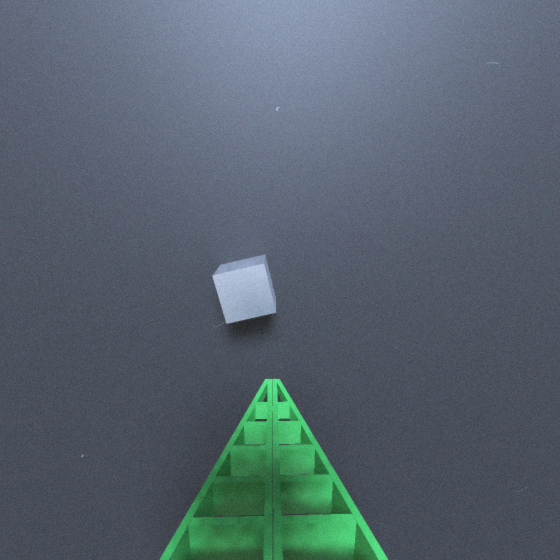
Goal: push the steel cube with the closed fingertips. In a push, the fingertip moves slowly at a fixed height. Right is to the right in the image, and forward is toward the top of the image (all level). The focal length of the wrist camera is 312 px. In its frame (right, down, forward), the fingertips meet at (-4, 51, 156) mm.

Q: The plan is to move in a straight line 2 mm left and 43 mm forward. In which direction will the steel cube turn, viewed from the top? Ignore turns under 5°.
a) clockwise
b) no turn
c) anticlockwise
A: c

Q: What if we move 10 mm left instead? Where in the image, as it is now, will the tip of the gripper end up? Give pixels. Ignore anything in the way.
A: (252, 382)

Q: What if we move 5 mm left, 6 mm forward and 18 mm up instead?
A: (260, 394)
